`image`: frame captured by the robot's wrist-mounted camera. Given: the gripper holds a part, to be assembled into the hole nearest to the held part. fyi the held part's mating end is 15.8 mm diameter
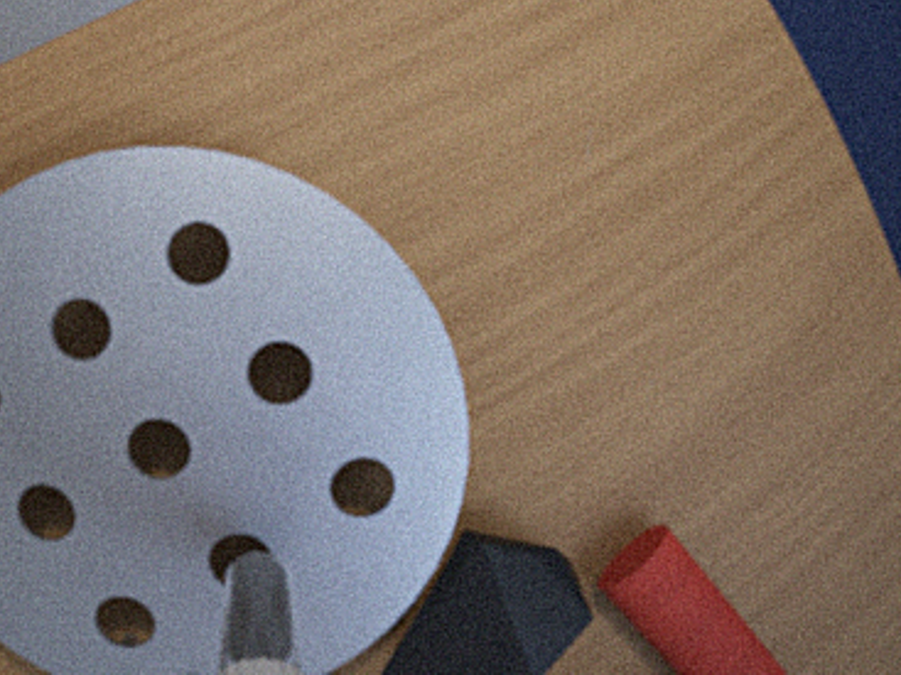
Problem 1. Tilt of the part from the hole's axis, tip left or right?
left

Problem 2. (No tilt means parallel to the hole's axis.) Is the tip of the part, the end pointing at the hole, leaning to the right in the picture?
No

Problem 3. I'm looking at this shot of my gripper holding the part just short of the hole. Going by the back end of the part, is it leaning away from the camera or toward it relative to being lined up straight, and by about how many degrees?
Away from the camera, 6.3°

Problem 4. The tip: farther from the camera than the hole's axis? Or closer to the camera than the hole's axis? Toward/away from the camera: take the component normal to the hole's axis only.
closer

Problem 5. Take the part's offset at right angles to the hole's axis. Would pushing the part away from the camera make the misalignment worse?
No

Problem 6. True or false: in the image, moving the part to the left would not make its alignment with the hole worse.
True

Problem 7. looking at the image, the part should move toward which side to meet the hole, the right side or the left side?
the left side

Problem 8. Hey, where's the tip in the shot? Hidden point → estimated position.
(259, 576)

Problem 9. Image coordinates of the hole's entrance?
(240, 562)

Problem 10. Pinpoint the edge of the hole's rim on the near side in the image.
(245, 533)

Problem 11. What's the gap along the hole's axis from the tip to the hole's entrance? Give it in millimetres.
14.7 mm

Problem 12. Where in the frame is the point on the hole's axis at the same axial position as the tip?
(236, 582)

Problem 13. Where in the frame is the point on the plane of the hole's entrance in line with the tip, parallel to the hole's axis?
(261, 556)
